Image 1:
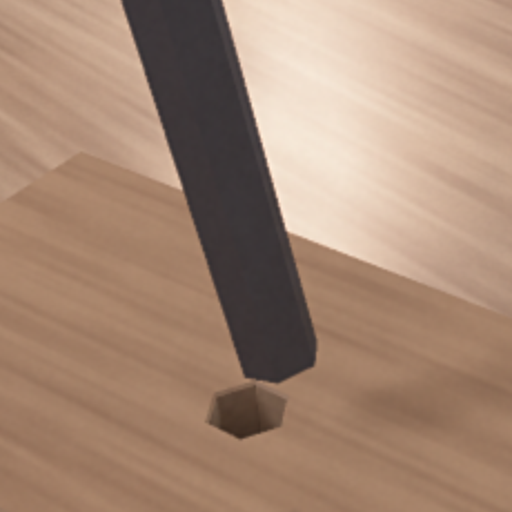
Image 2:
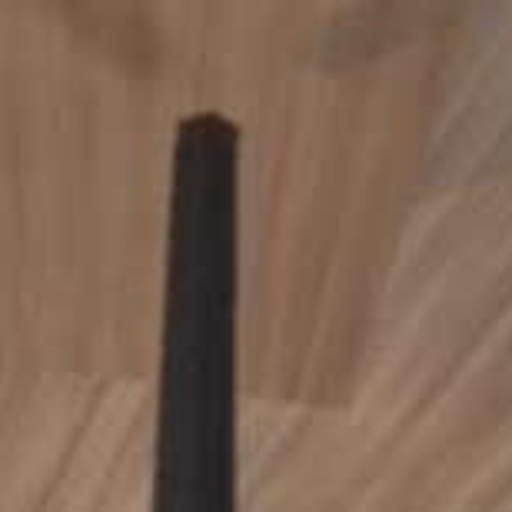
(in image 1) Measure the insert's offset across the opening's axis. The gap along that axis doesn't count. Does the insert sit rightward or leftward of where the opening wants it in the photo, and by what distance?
Rightward, 4.2 mm
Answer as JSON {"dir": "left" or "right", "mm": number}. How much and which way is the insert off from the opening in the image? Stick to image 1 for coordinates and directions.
{"dir": "right", "mm": 4.2}
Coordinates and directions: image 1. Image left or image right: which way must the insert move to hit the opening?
Image left
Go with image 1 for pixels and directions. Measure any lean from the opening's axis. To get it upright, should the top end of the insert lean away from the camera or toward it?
toward
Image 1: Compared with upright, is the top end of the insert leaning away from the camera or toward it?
away
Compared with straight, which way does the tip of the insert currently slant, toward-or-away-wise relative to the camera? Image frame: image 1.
Toward the camera
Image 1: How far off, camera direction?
3.5 mm too close to the camera.
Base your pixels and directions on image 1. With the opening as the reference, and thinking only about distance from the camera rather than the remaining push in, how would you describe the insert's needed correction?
Further from the camera
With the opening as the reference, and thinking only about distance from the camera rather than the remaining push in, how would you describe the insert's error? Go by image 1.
Closer to the camera than the target
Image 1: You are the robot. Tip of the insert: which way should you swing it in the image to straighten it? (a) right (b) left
b
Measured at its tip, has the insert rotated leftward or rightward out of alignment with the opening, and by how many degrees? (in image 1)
Rightward, 9°
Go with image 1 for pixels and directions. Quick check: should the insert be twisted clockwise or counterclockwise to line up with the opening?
clockwise
